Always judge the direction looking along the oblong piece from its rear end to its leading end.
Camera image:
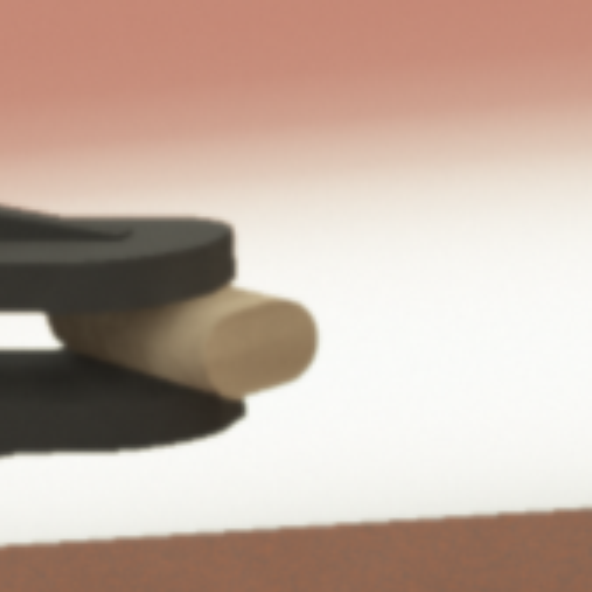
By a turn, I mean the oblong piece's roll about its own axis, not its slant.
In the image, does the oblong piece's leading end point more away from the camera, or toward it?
Toward
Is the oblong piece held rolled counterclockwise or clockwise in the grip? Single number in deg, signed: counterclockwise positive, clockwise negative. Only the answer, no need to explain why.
-5.4
